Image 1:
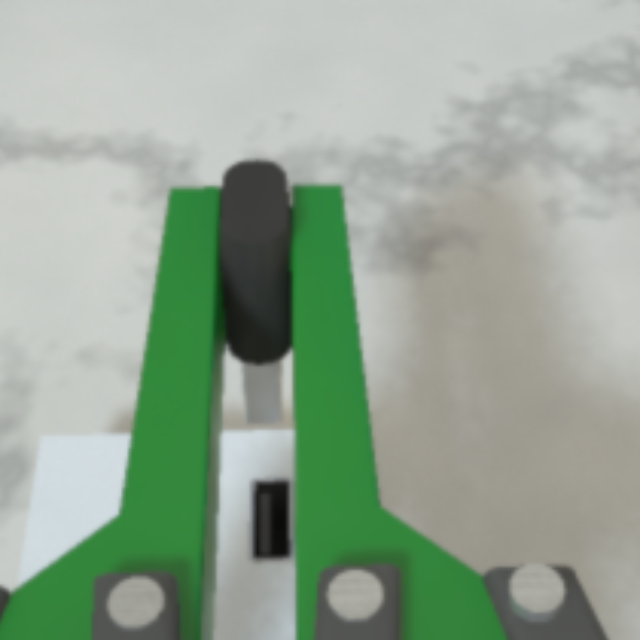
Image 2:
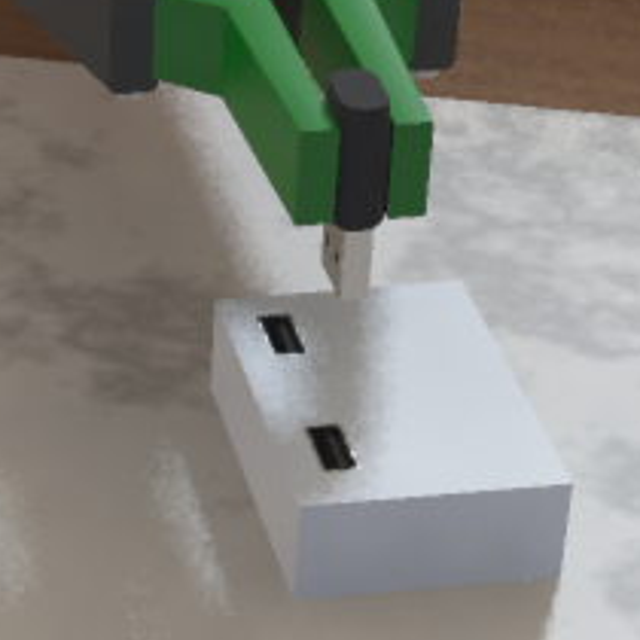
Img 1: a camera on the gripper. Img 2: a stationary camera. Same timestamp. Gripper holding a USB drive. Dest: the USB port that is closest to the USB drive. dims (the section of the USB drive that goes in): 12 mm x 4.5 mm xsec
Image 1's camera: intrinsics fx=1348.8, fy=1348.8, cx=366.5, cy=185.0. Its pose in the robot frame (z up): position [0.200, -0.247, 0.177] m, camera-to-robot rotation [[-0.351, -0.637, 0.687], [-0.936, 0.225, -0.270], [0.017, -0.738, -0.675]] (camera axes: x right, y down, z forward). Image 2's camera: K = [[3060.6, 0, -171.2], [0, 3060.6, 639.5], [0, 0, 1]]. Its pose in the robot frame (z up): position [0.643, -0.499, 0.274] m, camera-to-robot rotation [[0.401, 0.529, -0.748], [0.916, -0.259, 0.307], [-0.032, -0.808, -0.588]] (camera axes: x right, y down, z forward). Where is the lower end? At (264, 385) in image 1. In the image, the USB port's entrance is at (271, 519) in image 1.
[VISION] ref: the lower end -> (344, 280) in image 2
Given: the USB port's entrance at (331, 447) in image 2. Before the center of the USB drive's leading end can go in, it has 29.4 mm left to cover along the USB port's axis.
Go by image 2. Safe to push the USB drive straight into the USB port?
Yes. It's lined up and straight, so guide it straight in.
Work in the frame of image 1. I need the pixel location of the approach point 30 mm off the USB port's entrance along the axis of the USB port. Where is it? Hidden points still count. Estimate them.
(264, 380)
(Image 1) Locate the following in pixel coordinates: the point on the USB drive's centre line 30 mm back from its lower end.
(254, 209)
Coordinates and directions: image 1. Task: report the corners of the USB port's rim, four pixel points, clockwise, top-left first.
(253, 481), (289, 480), (290, 558), (252, 559)
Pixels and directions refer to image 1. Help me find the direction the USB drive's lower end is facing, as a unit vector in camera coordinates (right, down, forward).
[-0.02, 0.74, 0.67]
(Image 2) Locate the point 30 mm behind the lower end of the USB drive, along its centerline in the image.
(358, 97)
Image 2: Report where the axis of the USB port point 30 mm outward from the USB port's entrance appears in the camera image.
(344, 277)
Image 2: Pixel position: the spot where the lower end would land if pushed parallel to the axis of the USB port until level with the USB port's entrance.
(331, 446)
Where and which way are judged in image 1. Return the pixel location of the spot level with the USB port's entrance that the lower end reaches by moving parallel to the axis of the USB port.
(271, 520)
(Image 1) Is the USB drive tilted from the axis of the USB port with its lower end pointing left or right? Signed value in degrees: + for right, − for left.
0
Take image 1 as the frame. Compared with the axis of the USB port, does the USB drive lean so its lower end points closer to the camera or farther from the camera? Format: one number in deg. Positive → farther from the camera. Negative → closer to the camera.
0
